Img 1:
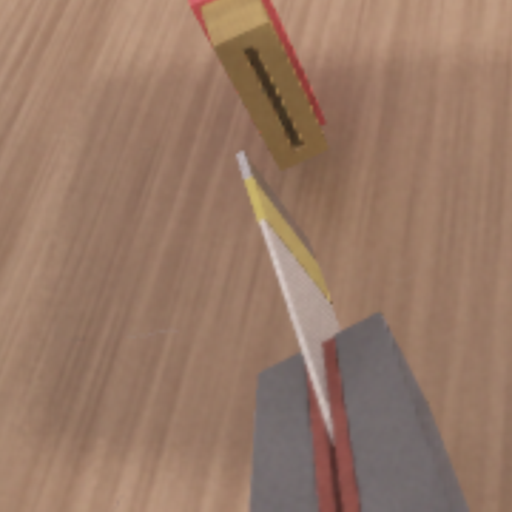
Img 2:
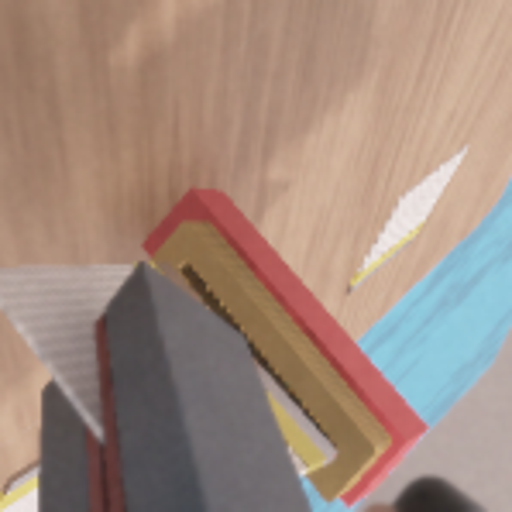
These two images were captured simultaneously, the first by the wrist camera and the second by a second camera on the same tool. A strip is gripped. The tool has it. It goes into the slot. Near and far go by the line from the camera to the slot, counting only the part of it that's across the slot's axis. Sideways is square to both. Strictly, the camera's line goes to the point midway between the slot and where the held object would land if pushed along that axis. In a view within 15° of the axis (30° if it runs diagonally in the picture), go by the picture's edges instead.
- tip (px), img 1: (274, 199)
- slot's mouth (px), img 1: (275, 101)
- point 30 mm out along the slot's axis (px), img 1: (344, 281)
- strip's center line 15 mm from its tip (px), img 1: (310, 302)
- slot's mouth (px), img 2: (251, 352)
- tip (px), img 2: (245, 355)
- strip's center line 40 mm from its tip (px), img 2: (78, 389)
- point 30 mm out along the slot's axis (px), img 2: (155, 375)
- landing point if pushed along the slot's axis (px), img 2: (291, 343)
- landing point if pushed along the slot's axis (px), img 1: (241, 104)
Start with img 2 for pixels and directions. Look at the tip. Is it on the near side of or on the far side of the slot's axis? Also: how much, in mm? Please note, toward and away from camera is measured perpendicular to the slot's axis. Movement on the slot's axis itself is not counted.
near side, 5.4 mm
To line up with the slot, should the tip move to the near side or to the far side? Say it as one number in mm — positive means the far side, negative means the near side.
5.4
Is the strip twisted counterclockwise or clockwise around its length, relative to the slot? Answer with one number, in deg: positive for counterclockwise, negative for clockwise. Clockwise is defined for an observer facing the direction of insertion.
4
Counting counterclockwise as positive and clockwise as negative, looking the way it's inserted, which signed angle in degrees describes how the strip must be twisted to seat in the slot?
-4°
